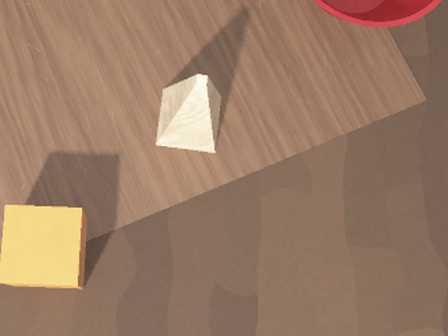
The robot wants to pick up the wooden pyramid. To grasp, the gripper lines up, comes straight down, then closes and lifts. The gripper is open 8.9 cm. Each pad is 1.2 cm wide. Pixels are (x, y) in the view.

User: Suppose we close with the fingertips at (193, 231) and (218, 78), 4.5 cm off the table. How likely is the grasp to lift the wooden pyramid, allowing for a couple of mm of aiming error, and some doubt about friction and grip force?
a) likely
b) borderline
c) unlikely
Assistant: c
